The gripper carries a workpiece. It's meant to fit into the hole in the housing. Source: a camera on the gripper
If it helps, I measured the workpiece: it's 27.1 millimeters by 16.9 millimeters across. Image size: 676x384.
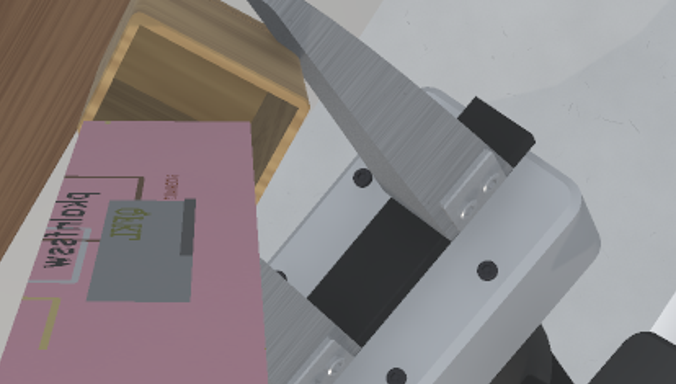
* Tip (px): (167, 171)
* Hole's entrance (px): (193, 118)
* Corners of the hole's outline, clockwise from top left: (139, 24), (299, 107), (243, 208), (87, 129)
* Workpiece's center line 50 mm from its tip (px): (153, 279)
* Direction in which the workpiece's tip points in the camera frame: [0.01, -0.43, 0.90]
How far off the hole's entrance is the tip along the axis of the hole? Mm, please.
Hard to tell when looking along the axis: probably 0 to 22 mm. A look from the side would settle it.
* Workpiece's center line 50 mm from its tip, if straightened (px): (154, 280)
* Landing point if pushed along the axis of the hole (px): (169, 153)
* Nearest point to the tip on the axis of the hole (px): (191, 136)
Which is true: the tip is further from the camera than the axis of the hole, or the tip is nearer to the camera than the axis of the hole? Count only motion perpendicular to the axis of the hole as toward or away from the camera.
Further
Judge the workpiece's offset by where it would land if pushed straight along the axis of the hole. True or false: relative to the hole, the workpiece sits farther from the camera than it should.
True
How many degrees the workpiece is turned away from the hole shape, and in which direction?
27° counterclockwise
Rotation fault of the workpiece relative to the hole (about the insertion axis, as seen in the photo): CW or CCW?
CCW
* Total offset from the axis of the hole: 7.3 mm
